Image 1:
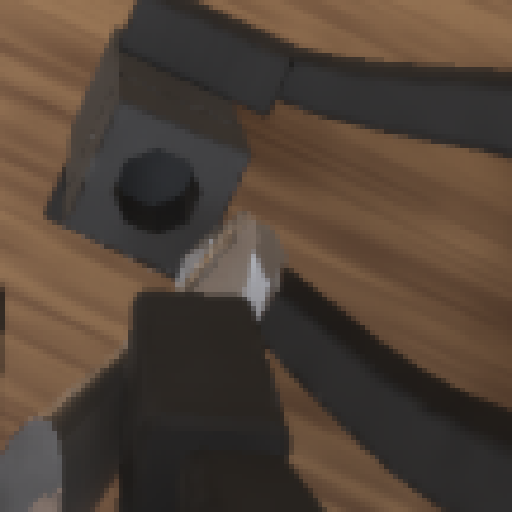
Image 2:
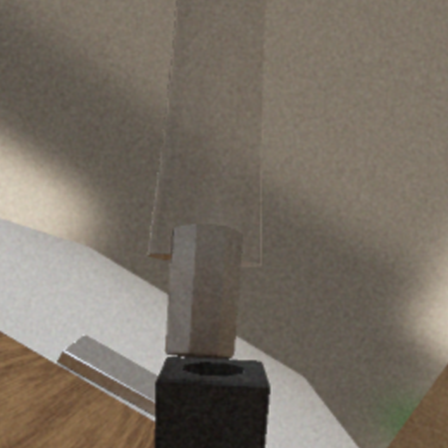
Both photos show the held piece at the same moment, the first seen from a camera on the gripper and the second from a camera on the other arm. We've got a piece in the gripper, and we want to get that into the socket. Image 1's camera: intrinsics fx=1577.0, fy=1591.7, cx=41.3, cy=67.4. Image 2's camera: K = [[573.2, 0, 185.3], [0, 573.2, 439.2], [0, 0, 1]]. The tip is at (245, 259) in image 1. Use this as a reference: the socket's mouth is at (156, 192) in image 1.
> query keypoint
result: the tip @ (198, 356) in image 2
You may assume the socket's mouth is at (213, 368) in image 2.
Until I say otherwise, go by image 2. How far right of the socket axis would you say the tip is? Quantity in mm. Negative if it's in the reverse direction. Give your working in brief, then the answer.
Tip at (198, 356), socket at (213, 368)
Gap along the axis ≈ 3.7 mm
Pushed straight in, it lands at (197, 386)
Its miss has a component of 15.2 px left
Scale that way ≈ 7.76 px/mm
Offset = 15.2 / 7.76 = 2.0 mm
Answer: -2.0

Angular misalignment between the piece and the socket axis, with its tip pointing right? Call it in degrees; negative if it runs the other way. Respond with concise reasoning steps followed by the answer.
Tip at (198, 356)
30 mm back along its center line: (216, 91)
If it were straight, that would be at (211, 61)
The difference has a component of 5.3 px right
At about 9.3 px/mm, that's 5.3 / 9.3 = 0.6 mm
Its tail end leans asin(0.6 / 30) = 1° that way, so its tip points left
Answer: -1

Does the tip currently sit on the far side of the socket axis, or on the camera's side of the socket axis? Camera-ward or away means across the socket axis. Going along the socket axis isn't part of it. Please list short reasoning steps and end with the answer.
Image 2: tip at (198, 356), socket at (213, 368)
Image 1: tip at (245, 259), socket at (156, 192)
Let g be the gap along the axis, d the offset away from image 2's camera, and s the offset to the right in image 2
s ≈ -2.0 mm
In image 2 it looks 1.4 mm out along the axis: 0.98 g + 0.22 d = 1.4
In image 1 it looks 7.7 mm across the axis (right is positive): -0.86 d + 0.5 s = 7.7
Solving: g = 3.7 mm, d = -10.1 mm
Answer: camera's side

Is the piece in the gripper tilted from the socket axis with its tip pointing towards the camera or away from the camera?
towards
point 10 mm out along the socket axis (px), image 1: (160, 220)
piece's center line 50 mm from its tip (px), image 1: (136, 390)
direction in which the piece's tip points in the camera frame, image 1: [0.27, -0.06, 0.96]
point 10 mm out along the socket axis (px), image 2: (217, 293)
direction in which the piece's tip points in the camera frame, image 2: [-0.06, 0.99, 0.08]
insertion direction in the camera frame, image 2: [-0.03, 0.94, 0.34]
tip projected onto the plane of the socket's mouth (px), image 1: (241, 247)

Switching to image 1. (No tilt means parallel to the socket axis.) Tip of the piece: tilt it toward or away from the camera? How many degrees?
Toward, 10°

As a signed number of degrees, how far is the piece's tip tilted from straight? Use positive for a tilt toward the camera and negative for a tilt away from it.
-10°

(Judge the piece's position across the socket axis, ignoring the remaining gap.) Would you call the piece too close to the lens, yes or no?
No

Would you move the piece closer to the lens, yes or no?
Yes
